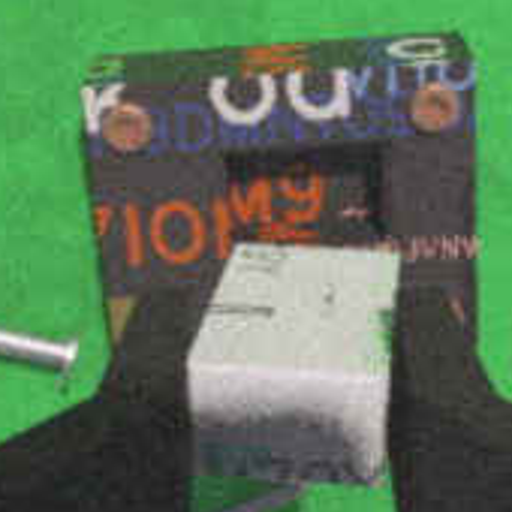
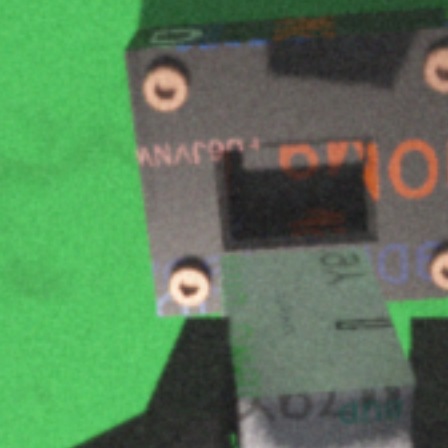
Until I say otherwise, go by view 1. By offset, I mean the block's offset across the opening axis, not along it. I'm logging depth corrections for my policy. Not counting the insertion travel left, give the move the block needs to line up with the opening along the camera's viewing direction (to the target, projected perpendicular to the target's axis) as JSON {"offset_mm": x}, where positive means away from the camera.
{"offset_mm": 2}

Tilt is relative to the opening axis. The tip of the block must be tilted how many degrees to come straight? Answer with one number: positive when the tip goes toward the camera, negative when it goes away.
+5°

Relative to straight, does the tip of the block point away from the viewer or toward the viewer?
away

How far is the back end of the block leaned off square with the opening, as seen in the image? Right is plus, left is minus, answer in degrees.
-7°

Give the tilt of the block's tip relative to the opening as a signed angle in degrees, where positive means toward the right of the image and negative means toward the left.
+7°

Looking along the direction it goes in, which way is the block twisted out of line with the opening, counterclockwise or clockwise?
It's twisted 4° clockwise out of line.

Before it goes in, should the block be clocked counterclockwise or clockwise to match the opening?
counterclockwise
